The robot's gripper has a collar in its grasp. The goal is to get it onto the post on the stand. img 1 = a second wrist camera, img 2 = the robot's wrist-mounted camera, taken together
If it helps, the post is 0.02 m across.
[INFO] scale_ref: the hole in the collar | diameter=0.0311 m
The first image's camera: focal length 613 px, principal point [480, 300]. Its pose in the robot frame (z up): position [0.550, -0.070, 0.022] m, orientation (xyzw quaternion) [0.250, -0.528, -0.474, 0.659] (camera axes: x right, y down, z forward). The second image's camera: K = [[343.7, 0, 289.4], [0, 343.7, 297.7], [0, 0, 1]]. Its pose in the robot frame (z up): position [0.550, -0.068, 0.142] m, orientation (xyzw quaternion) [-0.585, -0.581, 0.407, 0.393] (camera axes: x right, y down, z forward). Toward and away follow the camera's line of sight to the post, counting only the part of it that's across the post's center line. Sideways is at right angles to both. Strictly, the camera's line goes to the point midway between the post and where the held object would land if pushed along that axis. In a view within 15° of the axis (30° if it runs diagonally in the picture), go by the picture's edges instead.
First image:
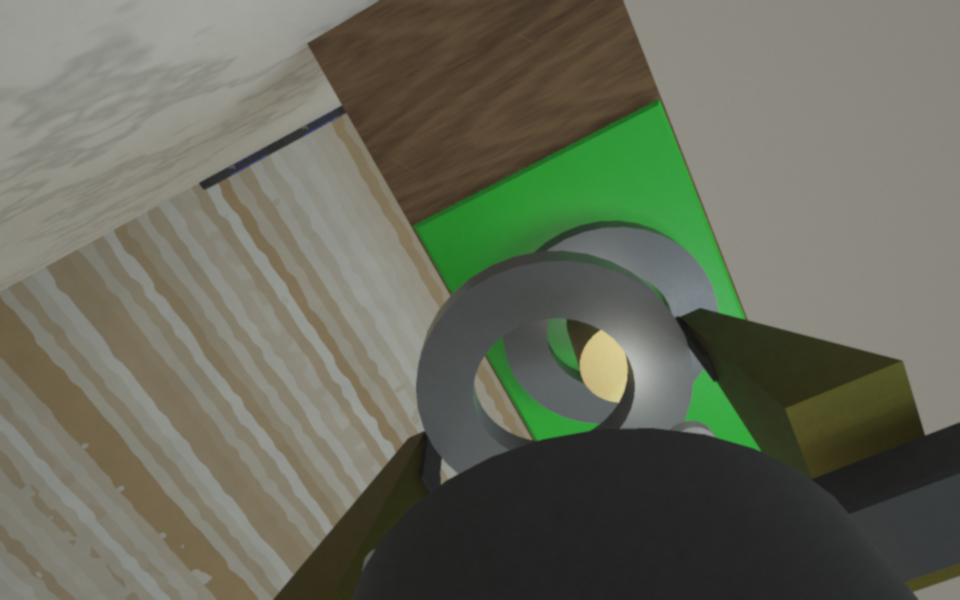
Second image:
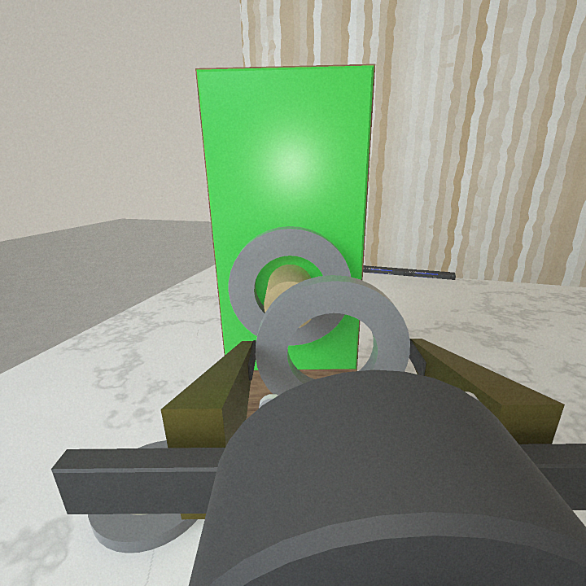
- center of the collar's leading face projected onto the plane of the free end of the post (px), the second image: [327, 330]
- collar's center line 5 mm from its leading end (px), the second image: [331, 352]
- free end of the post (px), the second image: [289, 306]
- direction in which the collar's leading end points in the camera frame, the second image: [0.01, -0.36, 0.93]
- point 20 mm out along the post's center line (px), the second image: [289, 329]
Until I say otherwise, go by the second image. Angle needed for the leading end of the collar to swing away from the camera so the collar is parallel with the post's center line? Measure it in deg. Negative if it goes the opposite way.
0
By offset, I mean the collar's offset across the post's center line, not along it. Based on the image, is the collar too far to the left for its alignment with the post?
No
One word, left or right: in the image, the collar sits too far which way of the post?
right
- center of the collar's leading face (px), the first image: [550, 376]
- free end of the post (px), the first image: [624, 363]
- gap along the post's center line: 11.6 mm
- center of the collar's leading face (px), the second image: [330, 345]
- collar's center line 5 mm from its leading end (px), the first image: [553, 388]
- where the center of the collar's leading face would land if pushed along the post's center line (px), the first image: [545, 351]
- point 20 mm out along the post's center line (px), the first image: [647, 410]
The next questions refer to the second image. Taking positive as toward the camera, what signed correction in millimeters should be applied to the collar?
+12.1 mm
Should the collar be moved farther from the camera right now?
No
